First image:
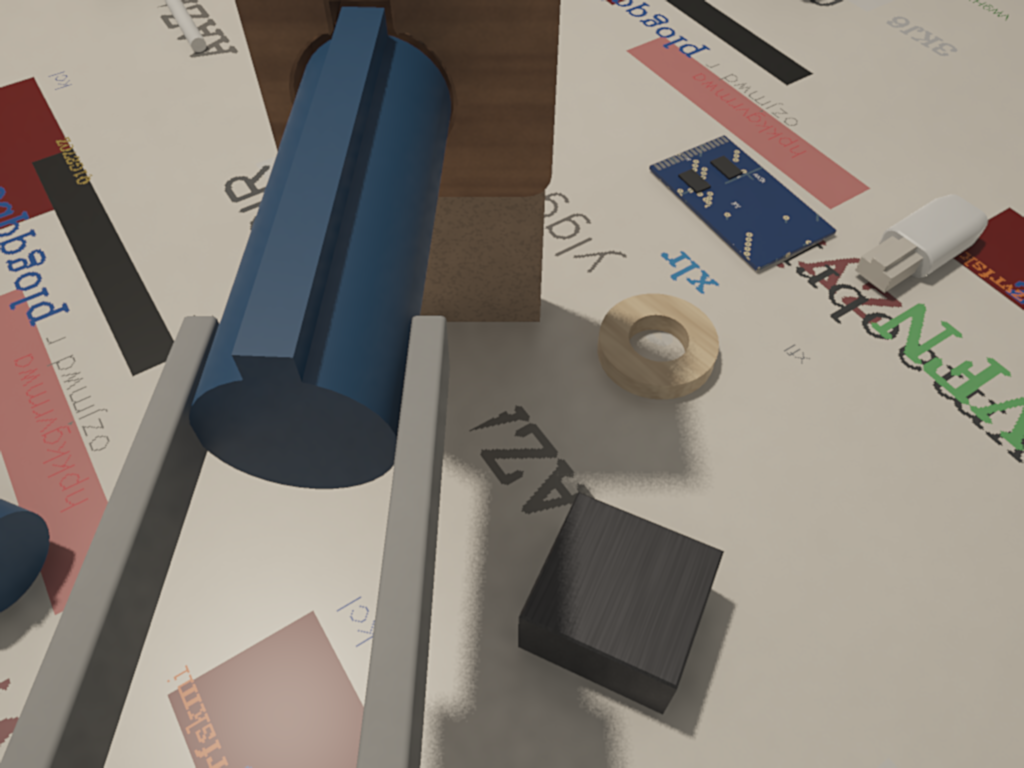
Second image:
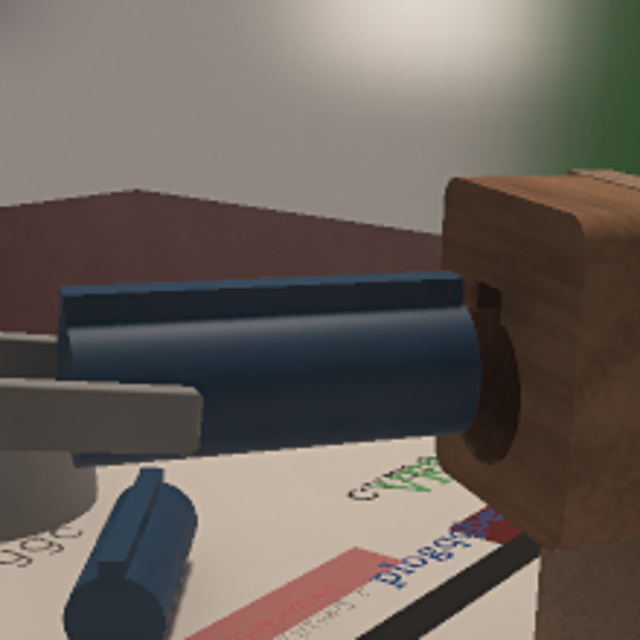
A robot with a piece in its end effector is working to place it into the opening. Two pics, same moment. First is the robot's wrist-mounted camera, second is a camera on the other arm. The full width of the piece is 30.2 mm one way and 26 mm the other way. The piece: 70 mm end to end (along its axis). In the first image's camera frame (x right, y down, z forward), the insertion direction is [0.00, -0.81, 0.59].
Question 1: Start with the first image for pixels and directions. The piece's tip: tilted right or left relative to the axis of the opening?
right

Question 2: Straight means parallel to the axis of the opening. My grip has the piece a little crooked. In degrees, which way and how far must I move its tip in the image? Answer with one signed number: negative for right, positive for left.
3°

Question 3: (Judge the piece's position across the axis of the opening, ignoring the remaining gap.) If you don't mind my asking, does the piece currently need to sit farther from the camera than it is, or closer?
farther

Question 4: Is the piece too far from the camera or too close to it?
Too close to the camera, by 6 mm.

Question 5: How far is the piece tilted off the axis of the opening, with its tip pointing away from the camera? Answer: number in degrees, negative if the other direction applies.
-1

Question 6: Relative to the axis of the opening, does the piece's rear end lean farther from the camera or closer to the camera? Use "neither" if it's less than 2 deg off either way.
neither

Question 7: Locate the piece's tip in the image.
(377, 100)

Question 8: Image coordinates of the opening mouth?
(374, 100)

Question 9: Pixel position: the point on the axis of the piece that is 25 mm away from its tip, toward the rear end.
(354, 196)

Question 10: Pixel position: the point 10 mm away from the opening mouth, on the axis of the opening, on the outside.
(368, 134)

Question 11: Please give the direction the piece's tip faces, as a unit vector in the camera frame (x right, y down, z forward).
[0.05, -0.81, 0.58]

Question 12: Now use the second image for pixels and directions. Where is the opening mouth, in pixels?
(482, 385)

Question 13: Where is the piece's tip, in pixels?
(453, 364)

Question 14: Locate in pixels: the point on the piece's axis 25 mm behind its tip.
(326, 373)

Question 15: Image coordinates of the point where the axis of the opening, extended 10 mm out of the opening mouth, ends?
(435, 389)

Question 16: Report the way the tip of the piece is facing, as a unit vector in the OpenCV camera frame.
[0.92, -0.11, 0.38]

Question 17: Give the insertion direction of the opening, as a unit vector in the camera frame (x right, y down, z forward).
[0.90, -0.12, 0.43]

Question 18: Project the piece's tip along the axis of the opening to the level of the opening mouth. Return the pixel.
(488, 362)

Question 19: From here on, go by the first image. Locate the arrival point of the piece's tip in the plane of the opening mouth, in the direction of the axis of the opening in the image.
(381, 75)

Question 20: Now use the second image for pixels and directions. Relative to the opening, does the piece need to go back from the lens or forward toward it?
Back from the lens, 3 mm.

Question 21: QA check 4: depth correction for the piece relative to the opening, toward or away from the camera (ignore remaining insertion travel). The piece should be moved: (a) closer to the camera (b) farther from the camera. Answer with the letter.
b

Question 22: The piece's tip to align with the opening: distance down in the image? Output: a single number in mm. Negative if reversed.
4

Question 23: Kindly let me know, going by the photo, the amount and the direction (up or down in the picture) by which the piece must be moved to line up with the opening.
Down, 4 mm
